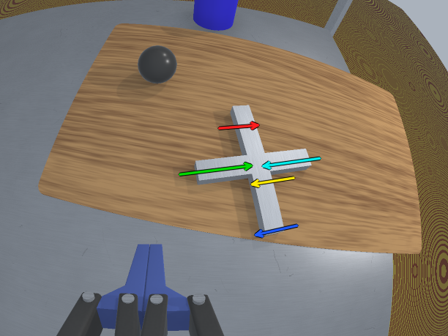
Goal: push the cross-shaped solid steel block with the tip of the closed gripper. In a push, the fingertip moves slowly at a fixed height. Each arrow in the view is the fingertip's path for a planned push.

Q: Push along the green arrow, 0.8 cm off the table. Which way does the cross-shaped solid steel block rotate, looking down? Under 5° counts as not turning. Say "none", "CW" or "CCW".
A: none
